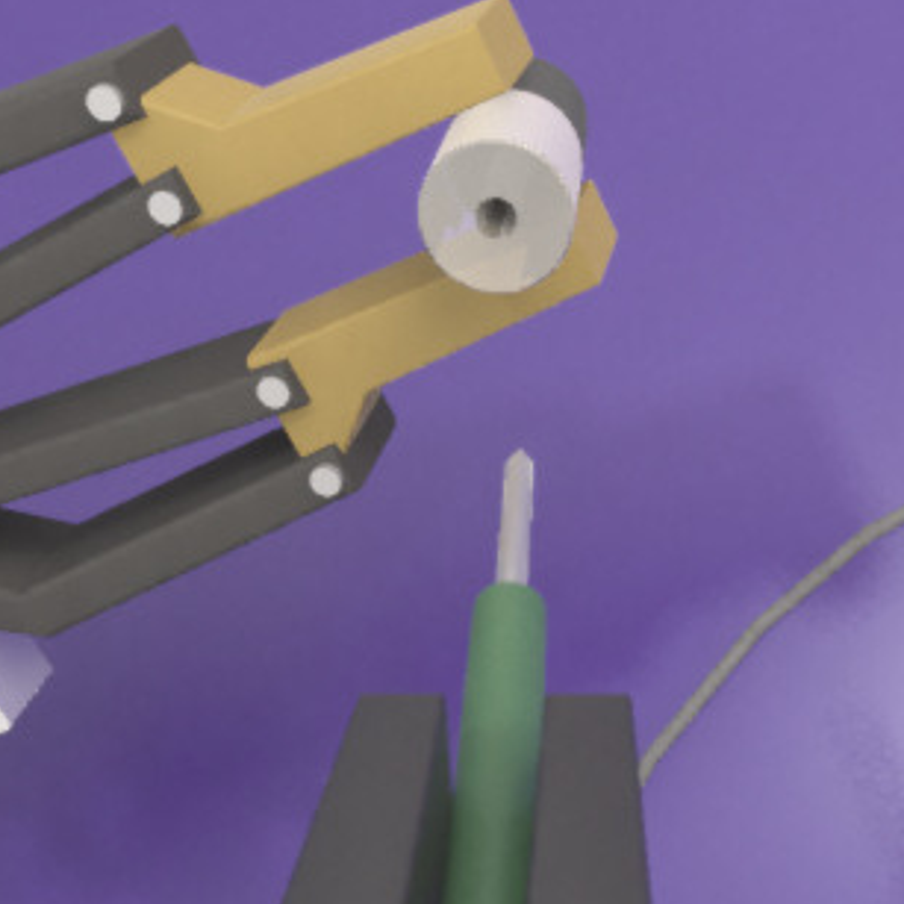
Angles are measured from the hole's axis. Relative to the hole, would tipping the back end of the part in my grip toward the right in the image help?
No
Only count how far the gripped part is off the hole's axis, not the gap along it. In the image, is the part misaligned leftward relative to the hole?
No
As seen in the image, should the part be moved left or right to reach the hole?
Left
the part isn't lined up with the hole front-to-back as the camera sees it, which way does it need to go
forward, toward the camera
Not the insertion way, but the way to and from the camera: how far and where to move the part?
24.9 mm closer to the camera
